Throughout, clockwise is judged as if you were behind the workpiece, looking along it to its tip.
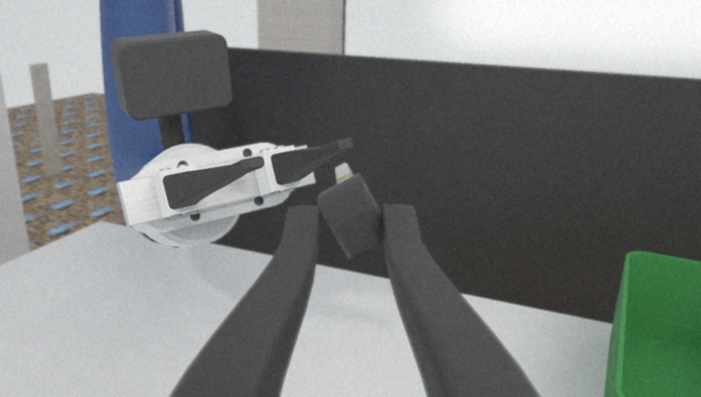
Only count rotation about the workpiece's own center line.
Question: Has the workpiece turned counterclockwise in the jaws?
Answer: yes
